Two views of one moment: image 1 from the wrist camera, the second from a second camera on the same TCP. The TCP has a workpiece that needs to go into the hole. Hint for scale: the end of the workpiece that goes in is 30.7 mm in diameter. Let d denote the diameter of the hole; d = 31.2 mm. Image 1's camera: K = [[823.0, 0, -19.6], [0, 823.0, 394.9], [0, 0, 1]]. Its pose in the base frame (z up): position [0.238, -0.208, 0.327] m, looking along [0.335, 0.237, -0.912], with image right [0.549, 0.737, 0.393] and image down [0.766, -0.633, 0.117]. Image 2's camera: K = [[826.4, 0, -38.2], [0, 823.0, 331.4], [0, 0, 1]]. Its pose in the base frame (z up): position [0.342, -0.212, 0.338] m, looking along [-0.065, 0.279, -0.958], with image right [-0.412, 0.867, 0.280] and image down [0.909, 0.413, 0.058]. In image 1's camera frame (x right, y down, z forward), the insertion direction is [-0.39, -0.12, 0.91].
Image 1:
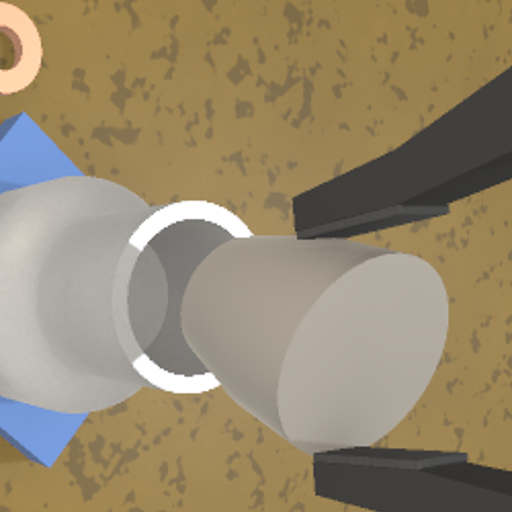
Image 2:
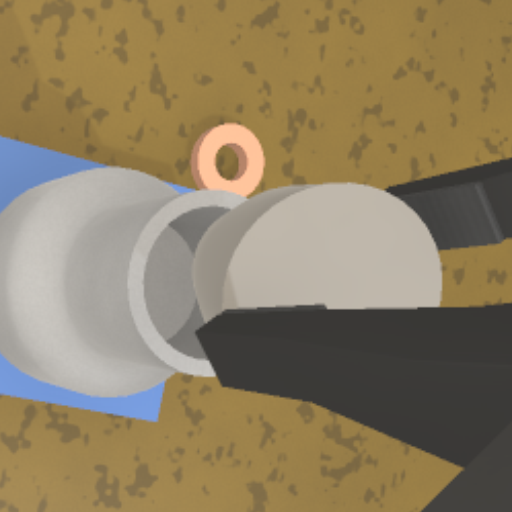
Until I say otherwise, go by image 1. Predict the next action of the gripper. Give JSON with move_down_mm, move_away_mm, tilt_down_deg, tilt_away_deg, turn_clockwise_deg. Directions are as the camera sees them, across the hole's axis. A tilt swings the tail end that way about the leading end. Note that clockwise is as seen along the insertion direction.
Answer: {"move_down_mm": -0.2, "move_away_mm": 3.4, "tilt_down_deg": -17, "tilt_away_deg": -1, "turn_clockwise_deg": 0}
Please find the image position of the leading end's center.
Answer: (234, 300)
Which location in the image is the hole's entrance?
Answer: (194, 298)
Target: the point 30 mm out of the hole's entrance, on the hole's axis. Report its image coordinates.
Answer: (308, 300)
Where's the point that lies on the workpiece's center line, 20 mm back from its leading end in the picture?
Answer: (316, 337)
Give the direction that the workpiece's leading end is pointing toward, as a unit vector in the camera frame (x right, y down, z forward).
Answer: [-0.39, -0.40, 0.83]
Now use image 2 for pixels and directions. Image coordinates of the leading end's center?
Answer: (255, 267)
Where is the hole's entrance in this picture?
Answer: (212, 283)
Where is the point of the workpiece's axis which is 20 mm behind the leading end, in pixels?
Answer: (302, 284)
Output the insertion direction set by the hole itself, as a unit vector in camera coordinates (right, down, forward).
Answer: [-0.28, -0.06, 0.96]
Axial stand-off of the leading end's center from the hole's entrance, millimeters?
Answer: 16.0 mm
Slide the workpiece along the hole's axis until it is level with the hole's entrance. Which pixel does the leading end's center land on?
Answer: (205, 269)
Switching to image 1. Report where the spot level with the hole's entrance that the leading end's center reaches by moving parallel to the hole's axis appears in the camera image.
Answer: (180, 299)
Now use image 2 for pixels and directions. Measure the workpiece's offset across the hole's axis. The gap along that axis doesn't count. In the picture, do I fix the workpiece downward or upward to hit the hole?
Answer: Fix it downward in the picture.
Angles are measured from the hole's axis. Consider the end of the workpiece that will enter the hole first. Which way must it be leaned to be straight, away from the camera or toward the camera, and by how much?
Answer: Toward the camera, 15°
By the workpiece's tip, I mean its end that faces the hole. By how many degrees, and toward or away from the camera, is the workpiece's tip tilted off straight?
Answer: 15 degrees, away from the camera.
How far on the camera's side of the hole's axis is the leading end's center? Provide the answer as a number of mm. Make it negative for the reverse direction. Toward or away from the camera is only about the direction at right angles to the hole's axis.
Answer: +1.6
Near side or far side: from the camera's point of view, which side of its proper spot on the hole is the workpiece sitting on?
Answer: Near side
